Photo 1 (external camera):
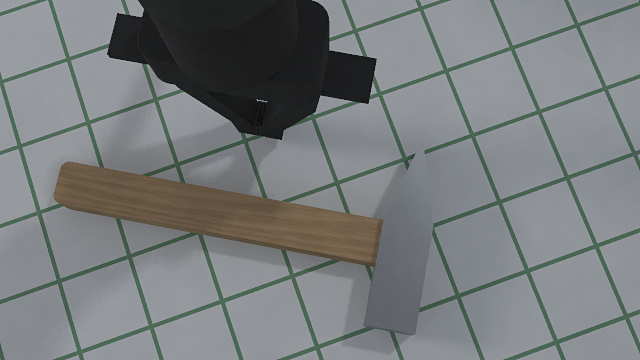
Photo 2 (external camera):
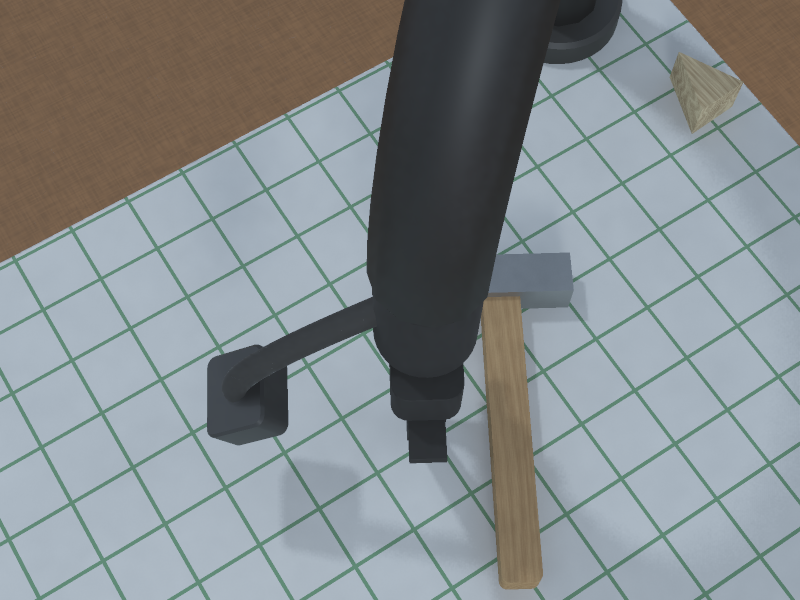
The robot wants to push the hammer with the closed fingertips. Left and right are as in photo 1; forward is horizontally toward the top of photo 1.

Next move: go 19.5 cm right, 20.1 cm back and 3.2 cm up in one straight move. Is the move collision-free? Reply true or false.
false
